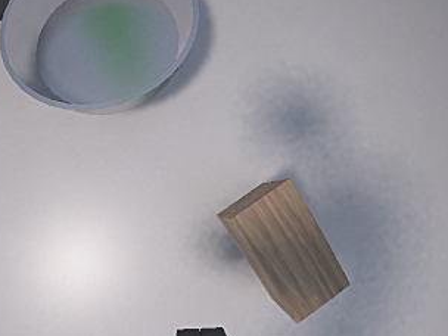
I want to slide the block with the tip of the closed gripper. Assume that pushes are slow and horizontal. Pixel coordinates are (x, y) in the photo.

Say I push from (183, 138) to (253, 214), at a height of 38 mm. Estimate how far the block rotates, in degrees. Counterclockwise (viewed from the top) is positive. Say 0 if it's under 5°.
0
